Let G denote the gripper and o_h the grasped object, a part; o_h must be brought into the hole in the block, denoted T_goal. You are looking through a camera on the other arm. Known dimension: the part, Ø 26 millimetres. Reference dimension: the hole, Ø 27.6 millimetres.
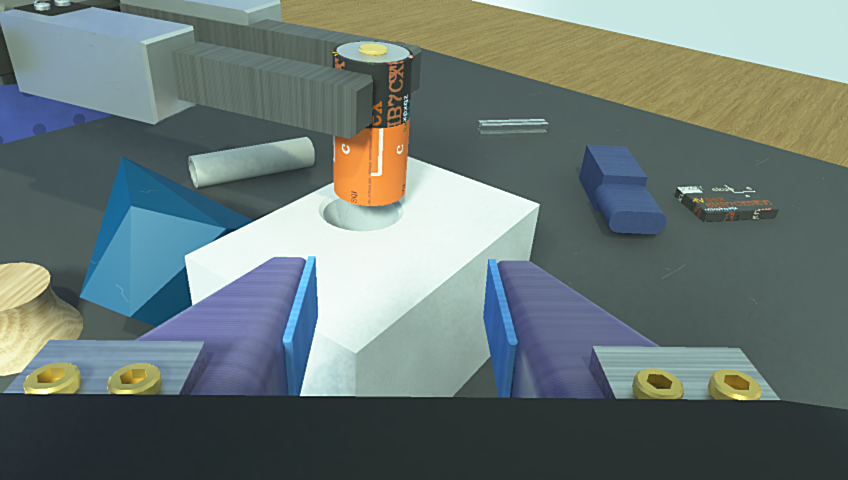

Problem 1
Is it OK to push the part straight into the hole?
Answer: Not yet. Shift the part 3.0 mm to the left and 3.5 mm toward the viewer. Then slide it straight in.
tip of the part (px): (369, 189)
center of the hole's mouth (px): (361, 209)
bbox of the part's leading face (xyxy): [334, 173, 405, 206]
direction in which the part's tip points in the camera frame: [-0.07, 0.85, 0.53]
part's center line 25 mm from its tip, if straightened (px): (371, 124)
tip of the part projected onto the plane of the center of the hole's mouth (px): (369, 204)
